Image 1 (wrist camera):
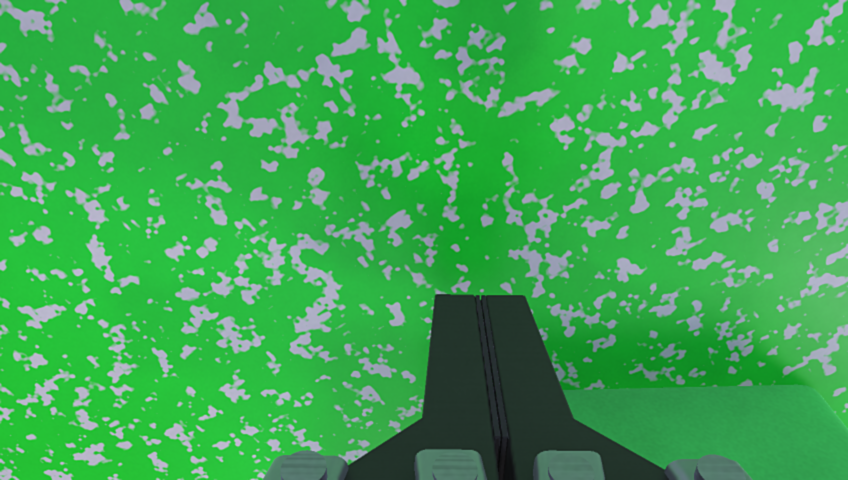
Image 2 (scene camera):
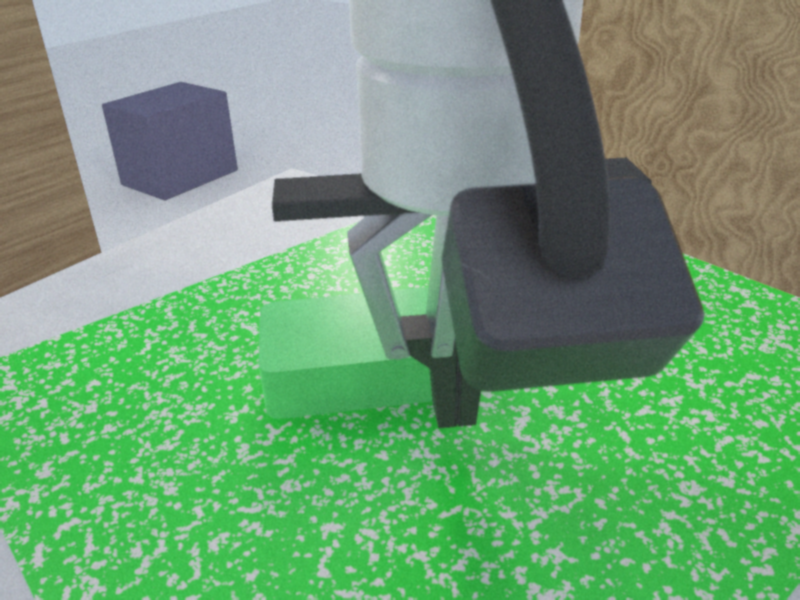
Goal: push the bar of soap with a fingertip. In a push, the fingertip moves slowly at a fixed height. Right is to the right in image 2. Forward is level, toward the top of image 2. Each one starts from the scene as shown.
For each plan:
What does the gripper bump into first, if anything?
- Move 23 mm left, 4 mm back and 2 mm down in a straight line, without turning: Nothing
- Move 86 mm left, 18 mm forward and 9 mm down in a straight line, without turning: The bar of soap
